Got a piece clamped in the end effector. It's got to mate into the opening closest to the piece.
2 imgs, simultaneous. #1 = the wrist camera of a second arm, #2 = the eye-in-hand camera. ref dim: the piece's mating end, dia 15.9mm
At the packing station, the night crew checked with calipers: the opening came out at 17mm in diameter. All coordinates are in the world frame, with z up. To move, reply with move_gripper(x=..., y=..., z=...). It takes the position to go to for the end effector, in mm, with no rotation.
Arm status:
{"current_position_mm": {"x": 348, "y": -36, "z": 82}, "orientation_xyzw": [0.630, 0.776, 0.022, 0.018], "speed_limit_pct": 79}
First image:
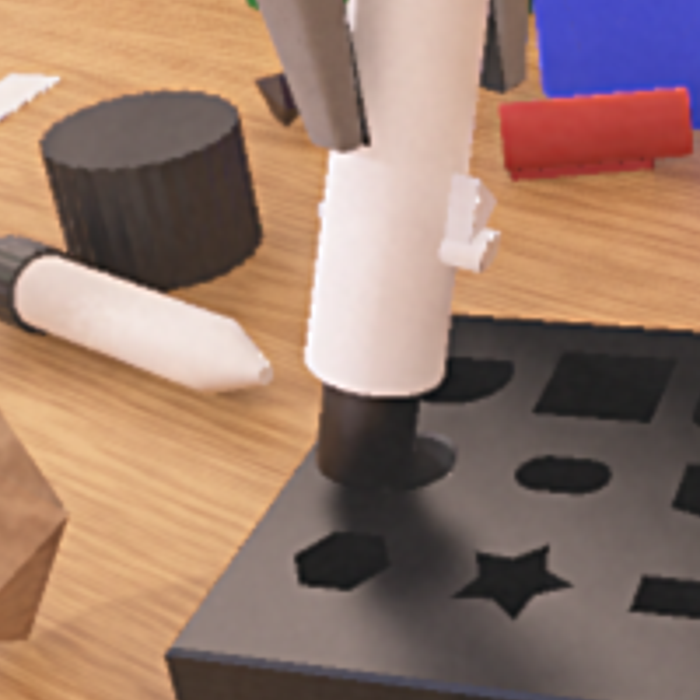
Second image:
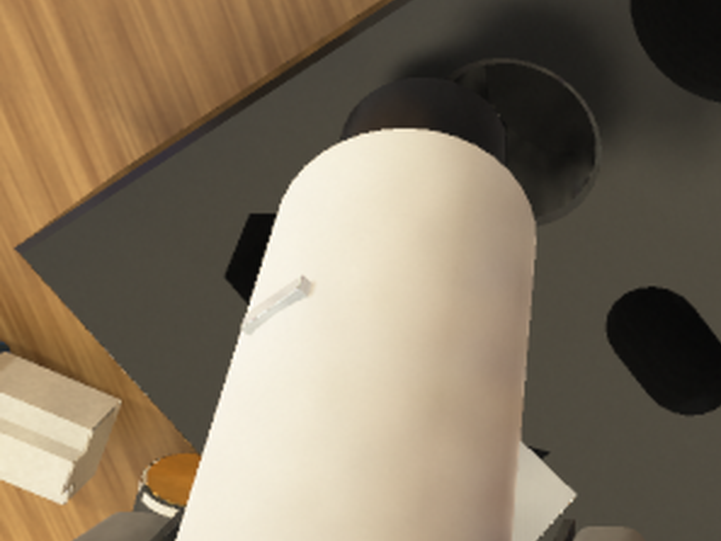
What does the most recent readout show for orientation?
[0.630, 0.776, 0.022, 0.018]
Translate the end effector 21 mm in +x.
move_gripper(x=369, y=-36, z=82)
